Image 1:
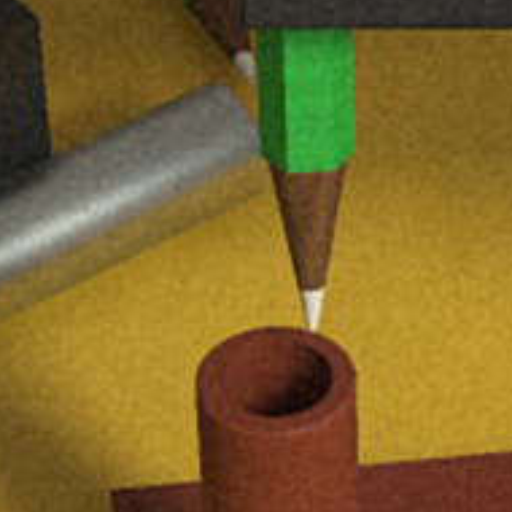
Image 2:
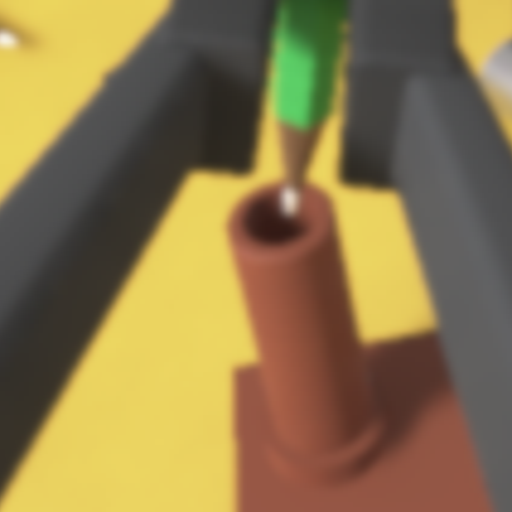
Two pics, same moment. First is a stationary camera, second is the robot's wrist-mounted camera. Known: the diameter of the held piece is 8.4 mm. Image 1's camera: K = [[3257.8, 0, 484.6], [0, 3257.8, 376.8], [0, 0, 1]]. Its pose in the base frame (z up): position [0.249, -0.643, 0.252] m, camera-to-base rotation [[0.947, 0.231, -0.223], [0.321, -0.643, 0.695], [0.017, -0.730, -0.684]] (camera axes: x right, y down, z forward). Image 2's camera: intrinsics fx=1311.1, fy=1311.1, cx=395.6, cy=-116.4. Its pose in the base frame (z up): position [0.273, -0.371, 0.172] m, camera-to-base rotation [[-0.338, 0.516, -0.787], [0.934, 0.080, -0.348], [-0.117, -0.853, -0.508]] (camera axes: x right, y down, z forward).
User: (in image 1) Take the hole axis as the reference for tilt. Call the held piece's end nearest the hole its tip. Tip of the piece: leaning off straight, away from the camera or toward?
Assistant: Toward

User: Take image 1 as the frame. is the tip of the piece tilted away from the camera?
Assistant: no

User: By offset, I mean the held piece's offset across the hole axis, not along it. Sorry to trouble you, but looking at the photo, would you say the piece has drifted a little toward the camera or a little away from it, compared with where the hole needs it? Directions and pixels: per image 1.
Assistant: away

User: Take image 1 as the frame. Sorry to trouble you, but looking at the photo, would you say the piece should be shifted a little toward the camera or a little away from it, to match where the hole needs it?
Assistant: toward

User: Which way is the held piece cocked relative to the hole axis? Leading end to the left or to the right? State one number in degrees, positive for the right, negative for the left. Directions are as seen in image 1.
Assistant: 0
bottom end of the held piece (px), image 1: (312, 327)
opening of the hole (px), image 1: (275, 377)
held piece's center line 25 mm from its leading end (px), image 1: (305, 75)
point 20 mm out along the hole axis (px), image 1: (269, 210)
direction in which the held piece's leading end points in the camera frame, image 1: [0.00, 0.87, 0.49]
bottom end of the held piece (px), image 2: (290, 211)
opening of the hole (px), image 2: (280, 216)
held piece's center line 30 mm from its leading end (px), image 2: (312, 22)
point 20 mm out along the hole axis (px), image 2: (254, 100)
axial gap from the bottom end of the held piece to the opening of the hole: 4.1 mm
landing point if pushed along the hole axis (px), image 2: (295, 233)
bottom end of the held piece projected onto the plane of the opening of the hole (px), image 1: (313, 360)
